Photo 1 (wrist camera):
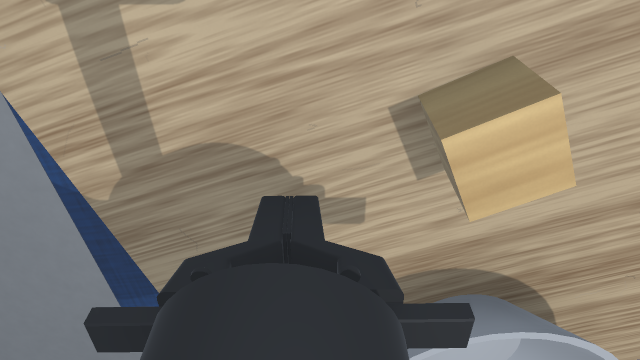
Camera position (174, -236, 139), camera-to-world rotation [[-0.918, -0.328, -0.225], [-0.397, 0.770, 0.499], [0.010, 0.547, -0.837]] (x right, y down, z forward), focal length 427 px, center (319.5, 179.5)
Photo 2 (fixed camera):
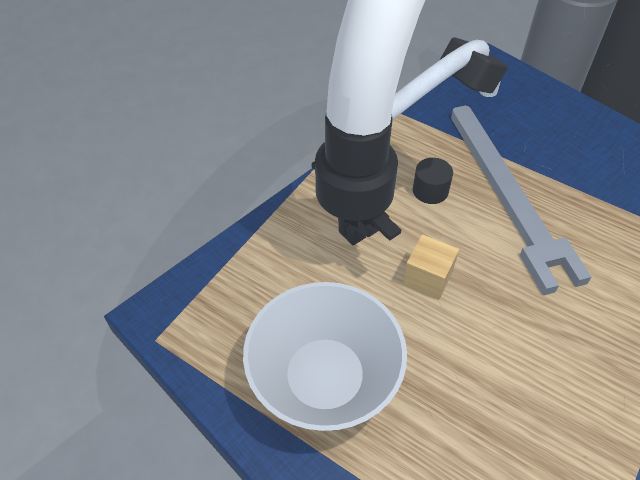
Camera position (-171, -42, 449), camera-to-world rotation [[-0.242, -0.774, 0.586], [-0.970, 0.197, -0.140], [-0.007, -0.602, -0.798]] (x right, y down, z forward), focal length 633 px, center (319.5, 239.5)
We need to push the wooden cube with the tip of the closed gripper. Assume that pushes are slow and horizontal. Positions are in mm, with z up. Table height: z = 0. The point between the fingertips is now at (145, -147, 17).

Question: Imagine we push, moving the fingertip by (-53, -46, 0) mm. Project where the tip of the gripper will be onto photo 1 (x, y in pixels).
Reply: (490, 161)

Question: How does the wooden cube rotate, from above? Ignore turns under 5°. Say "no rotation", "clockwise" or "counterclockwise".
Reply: counterclockwise

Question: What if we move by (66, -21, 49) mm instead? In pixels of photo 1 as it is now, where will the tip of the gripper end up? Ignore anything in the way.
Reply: (13, 185)
